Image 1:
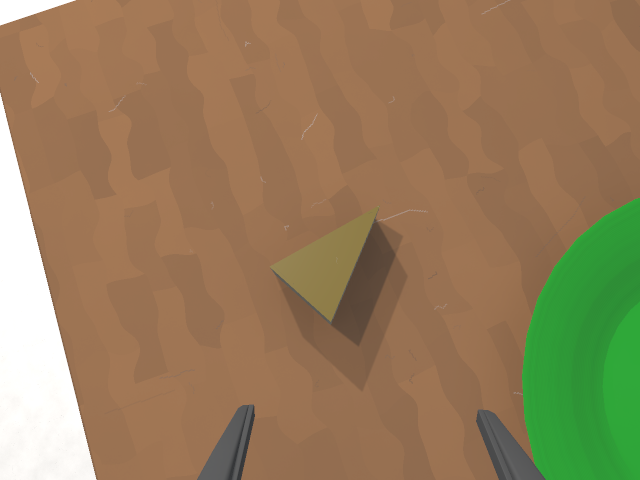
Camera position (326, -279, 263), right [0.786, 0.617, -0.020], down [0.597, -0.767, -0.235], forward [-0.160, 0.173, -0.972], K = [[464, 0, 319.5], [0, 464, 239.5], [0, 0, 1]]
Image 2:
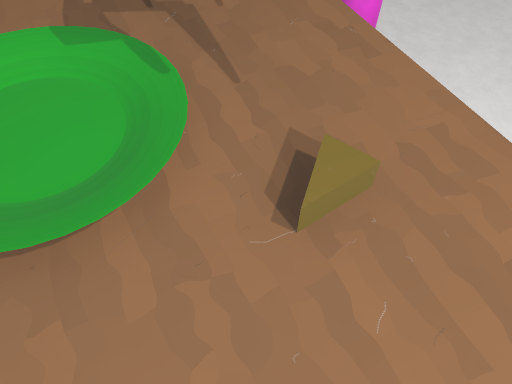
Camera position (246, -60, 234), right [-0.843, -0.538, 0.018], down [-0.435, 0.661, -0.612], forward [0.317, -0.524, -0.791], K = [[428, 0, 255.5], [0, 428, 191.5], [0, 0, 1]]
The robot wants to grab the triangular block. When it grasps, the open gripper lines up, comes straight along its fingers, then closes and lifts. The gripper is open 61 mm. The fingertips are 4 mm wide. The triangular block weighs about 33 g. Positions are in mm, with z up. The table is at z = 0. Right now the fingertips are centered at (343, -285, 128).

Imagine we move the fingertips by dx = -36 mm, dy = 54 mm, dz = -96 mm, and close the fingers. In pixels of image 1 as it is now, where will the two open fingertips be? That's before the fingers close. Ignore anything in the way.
(298, 253) and (418, 254)

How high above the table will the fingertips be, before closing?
31 mm

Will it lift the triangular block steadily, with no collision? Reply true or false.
false

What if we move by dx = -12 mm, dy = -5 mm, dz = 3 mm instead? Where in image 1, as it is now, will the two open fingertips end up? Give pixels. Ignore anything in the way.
(206, 397) and (431, 402)

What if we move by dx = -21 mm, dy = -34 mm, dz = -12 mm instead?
(132, 454) and (338, 459)

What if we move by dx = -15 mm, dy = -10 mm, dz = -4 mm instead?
(195, 402) and (409, 406)

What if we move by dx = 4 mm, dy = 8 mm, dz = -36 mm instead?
(292, 385) and (466, 389)
